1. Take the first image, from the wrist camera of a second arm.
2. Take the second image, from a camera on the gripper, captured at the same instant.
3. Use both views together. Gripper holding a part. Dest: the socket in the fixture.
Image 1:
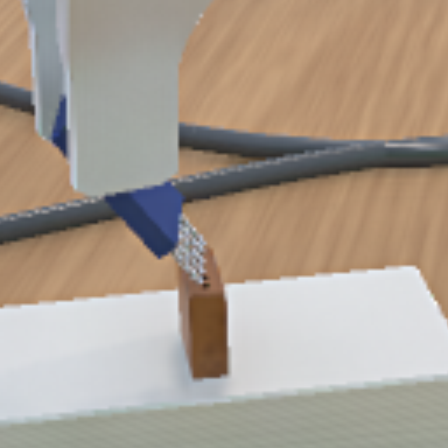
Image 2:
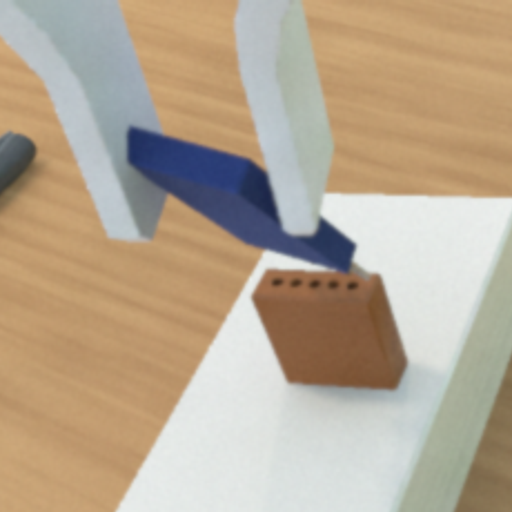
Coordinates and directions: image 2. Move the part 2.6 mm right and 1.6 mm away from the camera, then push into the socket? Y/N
No. That move goes the wrong way. Tilt the part's tail end 18 degrees right and 30 degrees away from the camera, pivoting on its lower end. Turn it 13 degrees counterclockwise, as seen from its tail end. Shift the part 2.6 mm left and 1.6 mm away from the camera. Then guide it straight in.
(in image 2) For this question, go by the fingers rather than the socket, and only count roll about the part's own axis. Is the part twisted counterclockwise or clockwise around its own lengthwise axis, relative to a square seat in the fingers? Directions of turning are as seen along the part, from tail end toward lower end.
Clockwise
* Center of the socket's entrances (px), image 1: (200,270)
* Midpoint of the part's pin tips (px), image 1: (202,263)
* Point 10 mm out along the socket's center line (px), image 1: (197,211)
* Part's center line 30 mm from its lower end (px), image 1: (75,120)
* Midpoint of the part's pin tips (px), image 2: (330,265)
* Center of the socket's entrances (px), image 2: (314,283)
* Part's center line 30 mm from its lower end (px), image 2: (195,167)
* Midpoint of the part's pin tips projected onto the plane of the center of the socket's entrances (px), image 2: (337,284)
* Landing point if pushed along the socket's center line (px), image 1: (203,279)
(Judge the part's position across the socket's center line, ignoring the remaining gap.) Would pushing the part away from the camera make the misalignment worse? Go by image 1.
No
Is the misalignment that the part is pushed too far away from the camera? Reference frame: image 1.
No
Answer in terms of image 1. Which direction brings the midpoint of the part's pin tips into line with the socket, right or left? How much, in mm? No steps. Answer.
Left, 0.4 mm
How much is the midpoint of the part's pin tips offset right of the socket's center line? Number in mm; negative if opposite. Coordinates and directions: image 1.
0.4
